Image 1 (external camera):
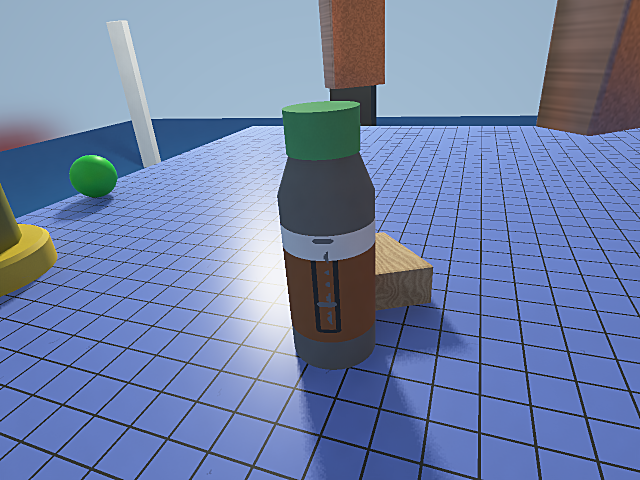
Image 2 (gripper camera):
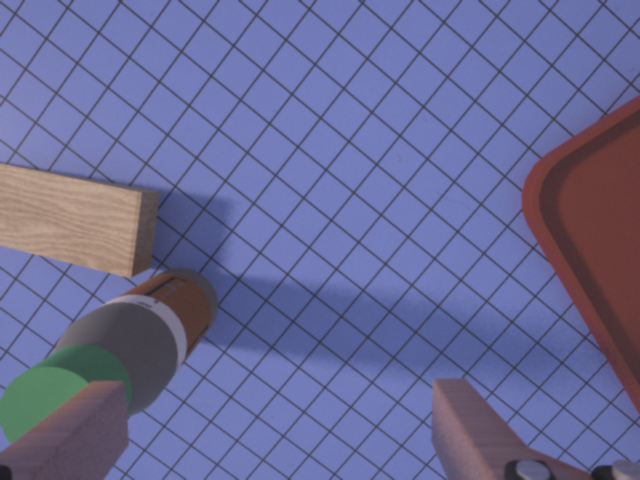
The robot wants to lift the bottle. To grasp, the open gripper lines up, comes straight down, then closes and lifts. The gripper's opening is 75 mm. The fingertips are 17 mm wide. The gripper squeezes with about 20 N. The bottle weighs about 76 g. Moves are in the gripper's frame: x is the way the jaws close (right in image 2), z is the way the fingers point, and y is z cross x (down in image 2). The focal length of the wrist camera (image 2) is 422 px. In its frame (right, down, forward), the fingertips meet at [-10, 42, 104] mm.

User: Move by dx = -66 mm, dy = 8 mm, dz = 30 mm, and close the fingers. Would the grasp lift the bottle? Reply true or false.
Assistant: true

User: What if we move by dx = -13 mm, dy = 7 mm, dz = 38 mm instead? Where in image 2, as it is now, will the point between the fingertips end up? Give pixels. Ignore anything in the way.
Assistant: [252, 371]

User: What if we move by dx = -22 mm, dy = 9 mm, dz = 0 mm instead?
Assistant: [193, 445]

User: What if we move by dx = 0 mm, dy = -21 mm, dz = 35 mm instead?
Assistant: [288, 293]

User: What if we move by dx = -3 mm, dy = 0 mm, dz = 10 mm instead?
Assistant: [273, 392]

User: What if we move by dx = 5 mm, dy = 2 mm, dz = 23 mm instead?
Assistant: [303, 377]

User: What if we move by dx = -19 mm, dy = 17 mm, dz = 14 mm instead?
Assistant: [217, 444]

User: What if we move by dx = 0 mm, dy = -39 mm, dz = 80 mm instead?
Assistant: [295, 223]
